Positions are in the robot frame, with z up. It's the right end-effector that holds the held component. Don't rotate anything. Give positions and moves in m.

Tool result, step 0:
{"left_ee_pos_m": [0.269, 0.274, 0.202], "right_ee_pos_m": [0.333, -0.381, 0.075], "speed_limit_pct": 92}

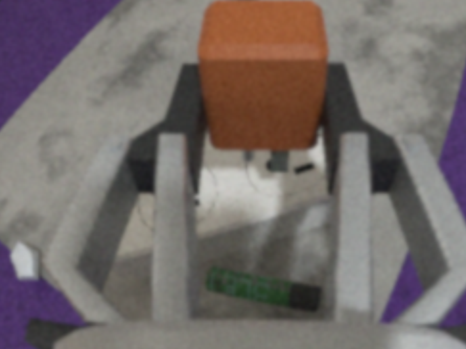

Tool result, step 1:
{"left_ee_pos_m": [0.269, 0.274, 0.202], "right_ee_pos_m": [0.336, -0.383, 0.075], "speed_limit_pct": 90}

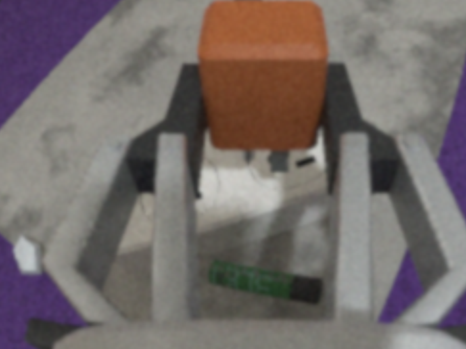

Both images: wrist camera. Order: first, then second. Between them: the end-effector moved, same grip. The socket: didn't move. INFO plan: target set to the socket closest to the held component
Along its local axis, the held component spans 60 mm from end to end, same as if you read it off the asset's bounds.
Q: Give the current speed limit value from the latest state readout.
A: 90%
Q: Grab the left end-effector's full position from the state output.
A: [0.269, 0.274, 0.202]
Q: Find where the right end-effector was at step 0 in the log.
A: [0.333, -0.381, 0.075]
